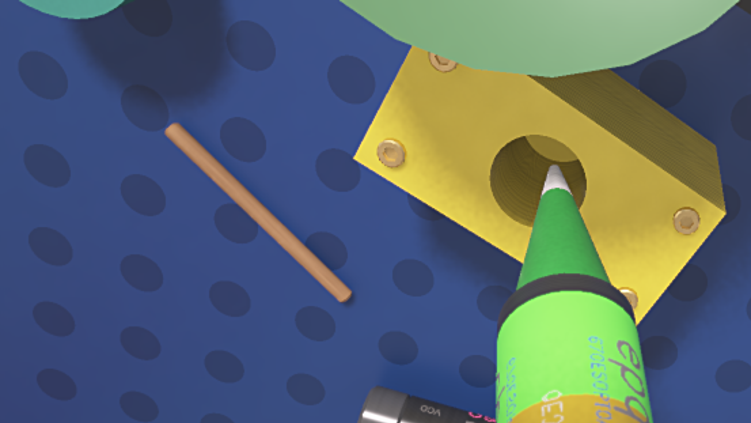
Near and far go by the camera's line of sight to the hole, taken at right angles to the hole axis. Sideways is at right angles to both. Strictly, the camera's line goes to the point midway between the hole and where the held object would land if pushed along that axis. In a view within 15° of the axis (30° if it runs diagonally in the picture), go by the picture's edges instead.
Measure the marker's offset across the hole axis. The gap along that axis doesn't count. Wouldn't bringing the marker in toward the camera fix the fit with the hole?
No
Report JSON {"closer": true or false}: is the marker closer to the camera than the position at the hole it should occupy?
{"closer": true}
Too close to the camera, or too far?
Too close.
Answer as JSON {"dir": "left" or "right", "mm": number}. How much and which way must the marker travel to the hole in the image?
{"dir": "left", "mm": 2}
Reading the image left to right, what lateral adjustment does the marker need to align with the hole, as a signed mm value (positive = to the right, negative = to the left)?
-2 mm
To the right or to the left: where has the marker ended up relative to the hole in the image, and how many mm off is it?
To the right, 2 mm
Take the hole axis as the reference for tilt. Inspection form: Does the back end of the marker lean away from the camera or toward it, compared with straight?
The back end leans 8° away from the camera.
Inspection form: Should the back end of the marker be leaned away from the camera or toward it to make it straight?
The back end should be leaned 8° toward the camera.
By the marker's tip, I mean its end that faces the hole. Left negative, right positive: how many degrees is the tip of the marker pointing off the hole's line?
-12°
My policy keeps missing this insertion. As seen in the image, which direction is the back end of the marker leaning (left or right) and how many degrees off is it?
Right, 12 degrees
